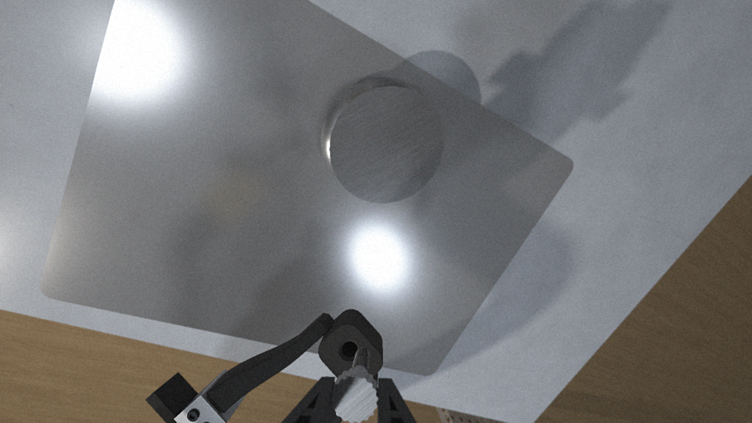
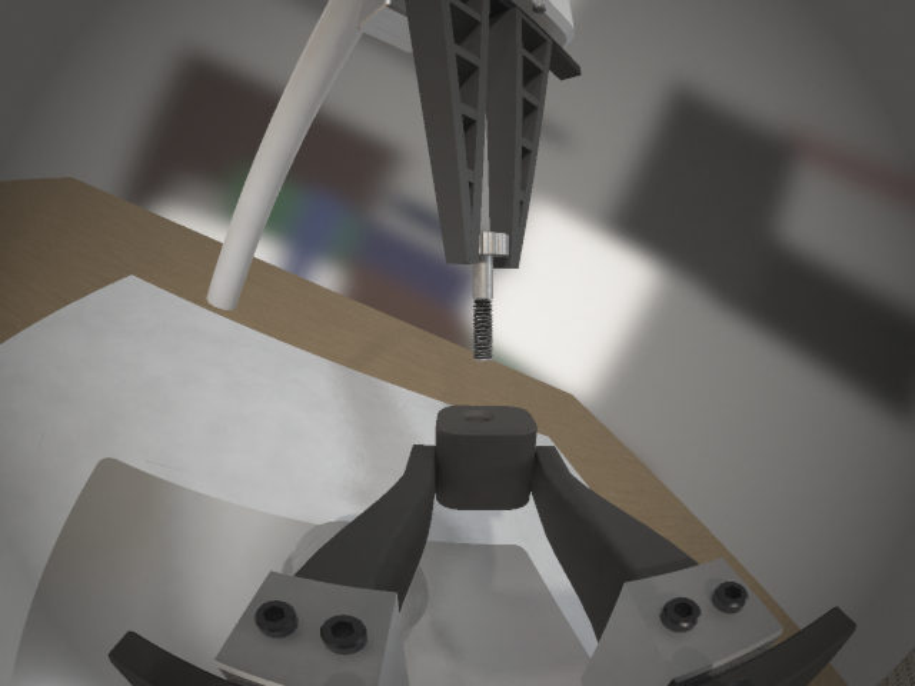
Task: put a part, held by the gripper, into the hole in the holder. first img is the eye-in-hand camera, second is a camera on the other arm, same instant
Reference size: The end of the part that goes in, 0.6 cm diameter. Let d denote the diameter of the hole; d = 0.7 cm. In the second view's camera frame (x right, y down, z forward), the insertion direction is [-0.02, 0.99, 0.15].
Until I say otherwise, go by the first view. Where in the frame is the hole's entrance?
[349, 350]
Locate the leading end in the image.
[363, 354]
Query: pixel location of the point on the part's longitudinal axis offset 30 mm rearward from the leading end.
[355, 391]
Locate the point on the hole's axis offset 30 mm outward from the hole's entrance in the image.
[342, 383]
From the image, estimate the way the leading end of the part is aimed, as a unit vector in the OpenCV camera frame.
[0.04, 0.00, 1.00]
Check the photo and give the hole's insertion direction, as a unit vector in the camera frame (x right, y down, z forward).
[0.01, -0.01, 1.00]
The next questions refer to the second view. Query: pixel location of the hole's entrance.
[477, 415]
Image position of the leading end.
[482, 358]
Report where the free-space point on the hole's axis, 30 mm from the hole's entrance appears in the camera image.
[481, 305]
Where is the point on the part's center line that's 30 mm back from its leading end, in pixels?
[482, 253]
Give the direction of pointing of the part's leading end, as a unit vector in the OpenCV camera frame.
[0.01, 0.99, 0.16]
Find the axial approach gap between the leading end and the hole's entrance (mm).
14.5 mm
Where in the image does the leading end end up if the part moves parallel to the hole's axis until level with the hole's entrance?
[481, 407]
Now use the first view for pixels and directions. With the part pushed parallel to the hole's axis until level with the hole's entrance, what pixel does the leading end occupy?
[364, 341]
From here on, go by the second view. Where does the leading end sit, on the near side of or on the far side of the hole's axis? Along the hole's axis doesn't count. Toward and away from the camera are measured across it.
Far side
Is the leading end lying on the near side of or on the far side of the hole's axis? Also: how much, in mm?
Far side, 7.7 mm
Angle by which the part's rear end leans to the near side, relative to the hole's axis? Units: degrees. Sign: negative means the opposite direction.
+1
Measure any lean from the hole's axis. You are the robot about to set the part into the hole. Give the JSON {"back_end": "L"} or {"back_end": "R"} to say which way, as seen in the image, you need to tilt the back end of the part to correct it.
{"back_end": "R"}
